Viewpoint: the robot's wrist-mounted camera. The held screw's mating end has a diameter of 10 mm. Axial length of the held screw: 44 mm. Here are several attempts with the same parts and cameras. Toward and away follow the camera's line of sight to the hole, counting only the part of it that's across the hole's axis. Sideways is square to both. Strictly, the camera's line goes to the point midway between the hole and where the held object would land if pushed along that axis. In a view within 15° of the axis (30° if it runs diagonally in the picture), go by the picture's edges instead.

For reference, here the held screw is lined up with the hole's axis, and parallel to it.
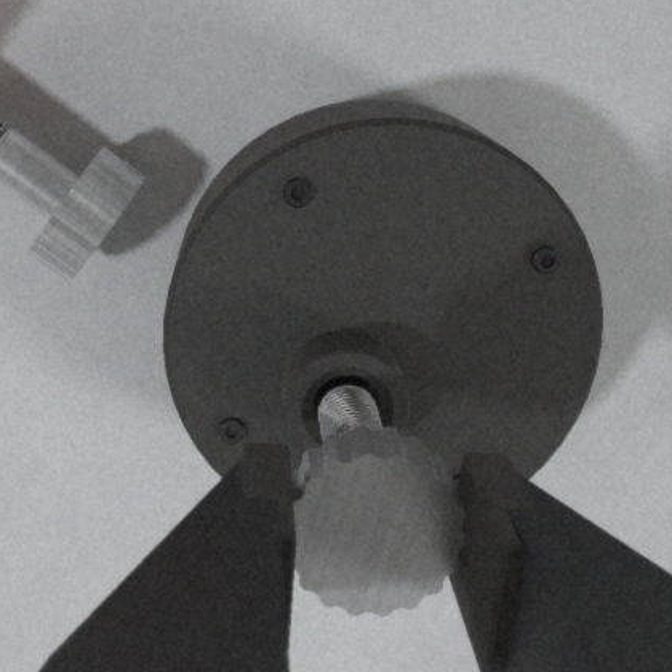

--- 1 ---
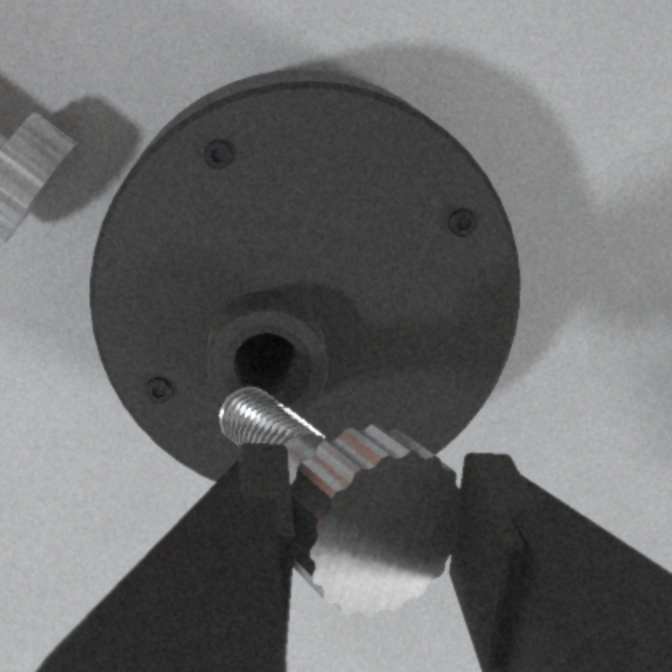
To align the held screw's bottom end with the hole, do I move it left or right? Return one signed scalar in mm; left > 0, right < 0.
-3.7
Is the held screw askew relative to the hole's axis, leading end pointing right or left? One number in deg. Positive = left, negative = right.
26
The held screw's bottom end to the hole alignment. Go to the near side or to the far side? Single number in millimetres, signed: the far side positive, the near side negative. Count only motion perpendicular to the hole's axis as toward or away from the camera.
-4.1
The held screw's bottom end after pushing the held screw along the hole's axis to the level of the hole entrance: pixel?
(245, 390)

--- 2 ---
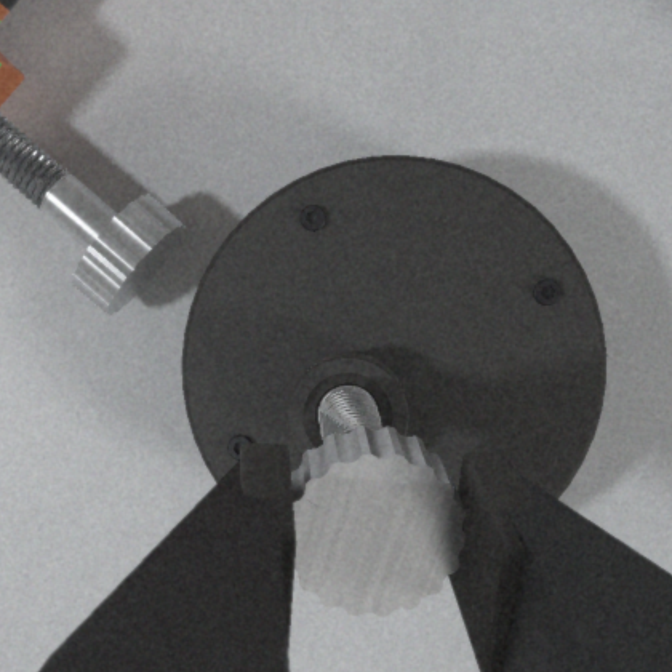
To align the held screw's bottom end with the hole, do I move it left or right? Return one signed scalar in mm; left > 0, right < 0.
0.1
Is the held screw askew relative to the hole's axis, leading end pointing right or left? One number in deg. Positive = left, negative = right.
6
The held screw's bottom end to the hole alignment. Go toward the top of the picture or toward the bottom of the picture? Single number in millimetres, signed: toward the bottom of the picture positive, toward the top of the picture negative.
1.6
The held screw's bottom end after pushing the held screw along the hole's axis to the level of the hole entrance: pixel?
(348, 408)

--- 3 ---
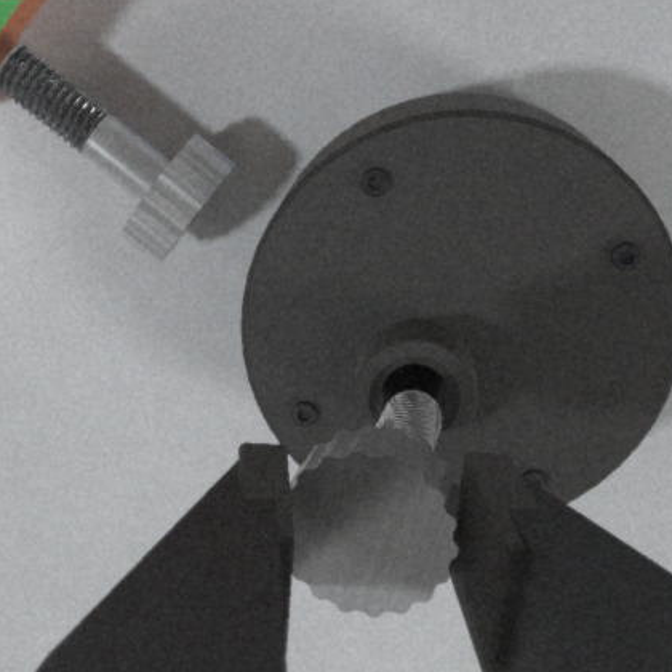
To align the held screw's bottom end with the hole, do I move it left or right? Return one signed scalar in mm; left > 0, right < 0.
-0.1
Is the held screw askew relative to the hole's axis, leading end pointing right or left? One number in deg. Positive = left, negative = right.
-8
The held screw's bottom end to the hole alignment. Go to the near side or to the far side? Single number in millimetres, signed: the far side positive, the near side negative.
-1.7
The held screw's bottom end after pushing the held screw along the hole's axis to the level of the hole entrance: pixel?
(413, 408)

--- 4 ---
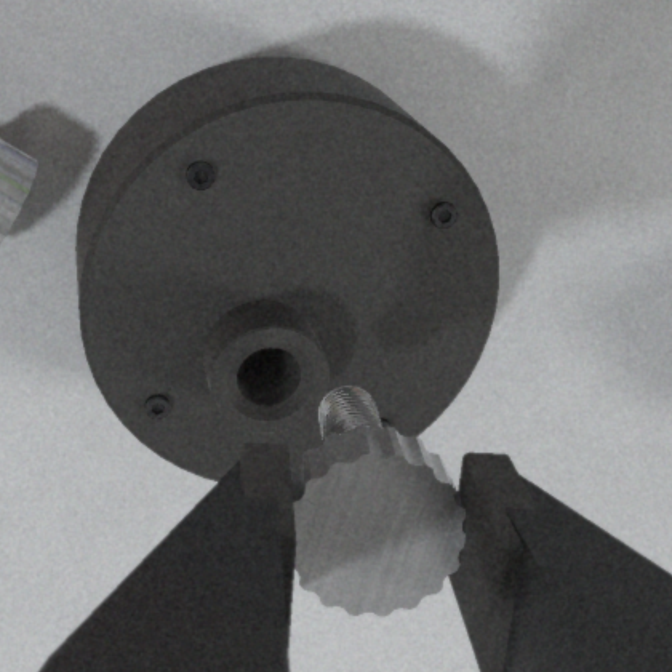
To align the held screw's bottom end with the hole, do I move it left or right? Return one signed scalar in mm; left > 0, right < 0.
10.0
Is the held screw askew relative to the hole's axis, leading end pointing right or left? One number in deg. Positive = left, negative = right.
-6
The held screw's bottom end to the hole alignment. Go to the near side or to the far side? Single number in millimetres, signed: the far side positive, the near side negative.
-4.9
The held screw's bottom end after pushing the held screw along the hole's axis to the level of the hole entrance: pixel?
(332, 381)

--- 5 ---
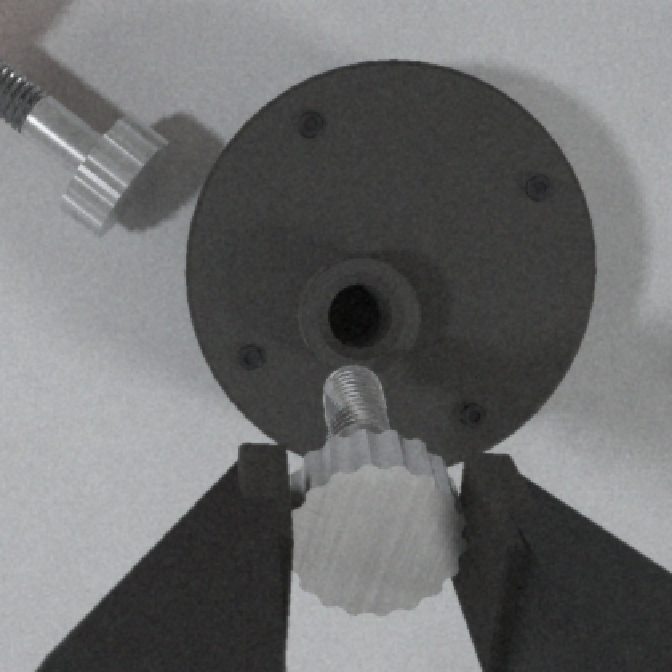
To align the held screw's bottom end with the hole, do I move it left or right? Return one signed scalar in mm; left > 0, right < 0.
-2.8
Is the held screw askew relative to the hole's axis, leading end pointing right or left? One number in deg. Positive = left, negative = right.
-1
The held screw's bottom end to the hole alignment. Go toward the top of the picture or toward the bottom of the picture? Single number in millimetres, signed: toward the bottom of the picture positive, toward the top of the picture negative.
-11.7
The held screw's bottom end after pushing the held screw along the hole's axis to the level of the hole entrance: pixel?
(344, 382)

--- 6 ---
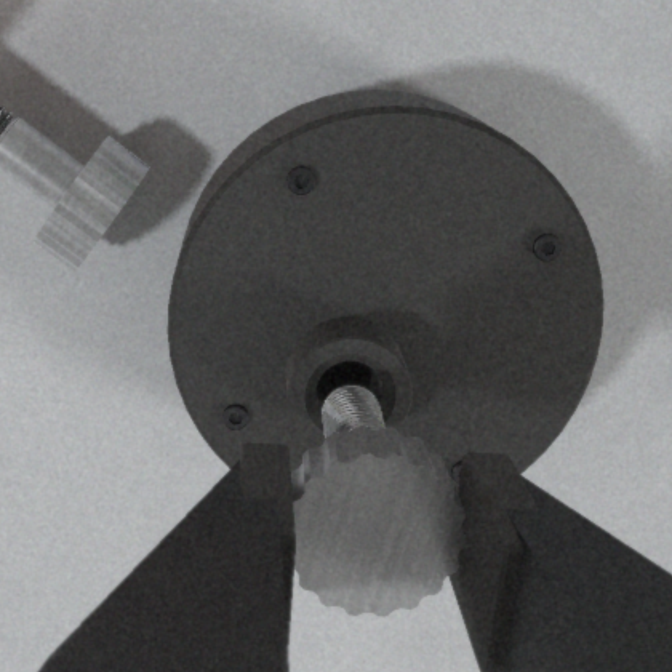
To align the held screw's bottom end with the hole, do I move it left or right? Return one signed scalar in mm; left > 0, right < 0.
-0.5
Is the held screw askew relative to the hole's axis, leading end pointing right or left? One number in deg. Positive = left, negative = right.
-1
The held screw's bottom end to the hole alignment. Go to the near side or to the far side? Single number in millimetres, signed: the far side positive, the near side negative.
-1.5
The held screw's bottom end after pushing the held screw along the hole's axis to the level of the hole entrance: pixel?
(349, 405)

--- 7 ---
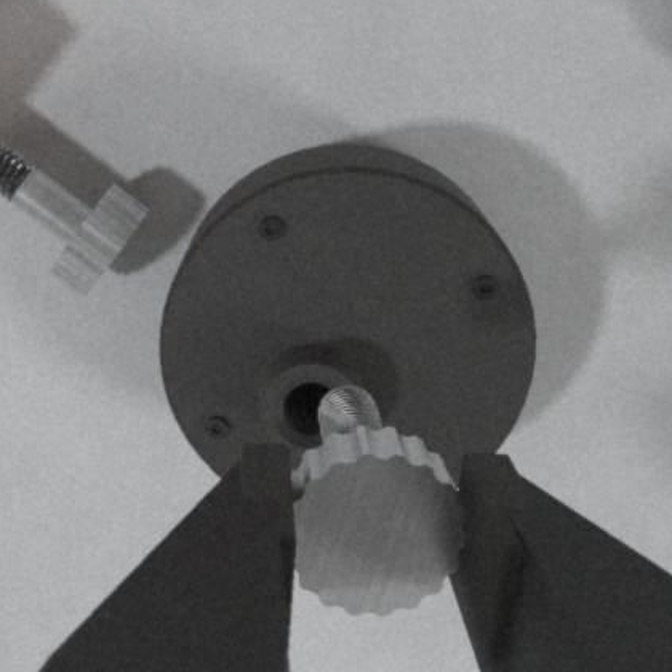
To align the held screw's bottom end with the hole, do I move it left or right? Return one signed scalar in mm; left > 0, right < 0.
6.6
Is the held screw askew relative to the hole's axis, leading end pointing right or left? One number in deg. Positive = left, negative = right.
3
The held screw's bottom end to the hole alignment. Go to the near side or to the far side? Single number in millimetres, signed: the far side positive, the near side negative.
12.4
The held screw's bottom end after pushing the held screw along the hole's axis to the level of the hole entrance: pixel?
(342, 353)
